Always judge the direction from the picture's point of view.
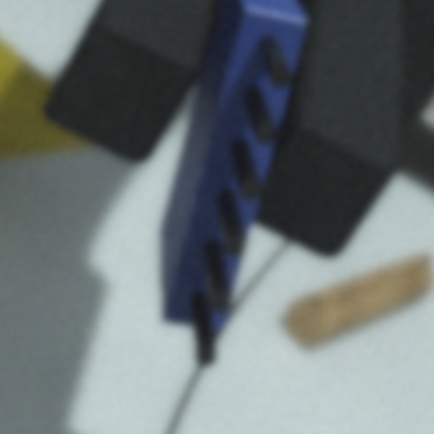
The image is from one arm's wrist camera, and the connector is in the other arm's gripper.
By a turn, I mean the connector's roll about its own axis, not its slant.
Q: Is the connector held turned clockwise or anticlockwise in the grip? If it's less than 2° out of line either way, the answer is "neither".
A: anticlockwise
